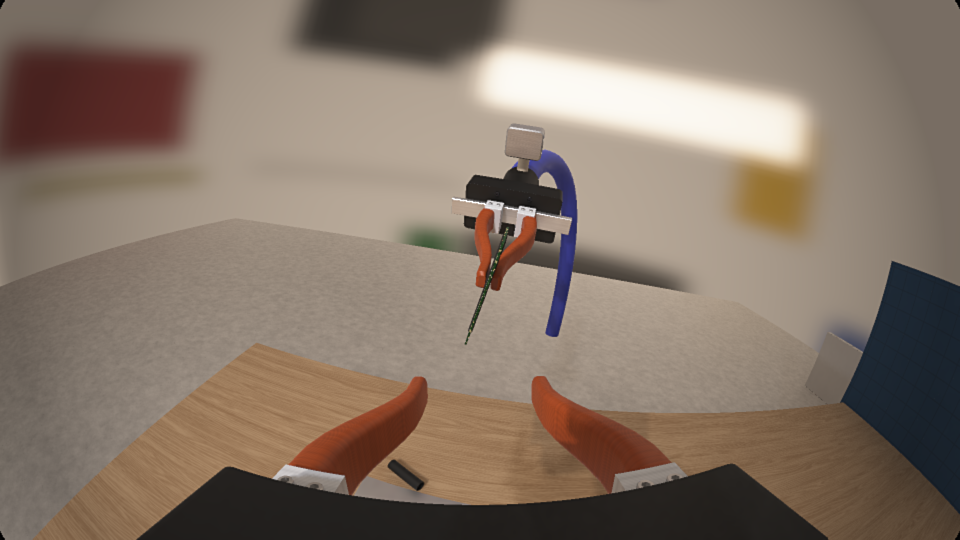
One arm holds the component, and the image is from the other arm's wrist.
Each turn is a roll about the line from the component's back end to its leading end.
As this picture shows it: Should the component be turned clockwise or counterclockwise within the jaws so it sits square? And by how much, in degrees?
counterclockwise, 11°
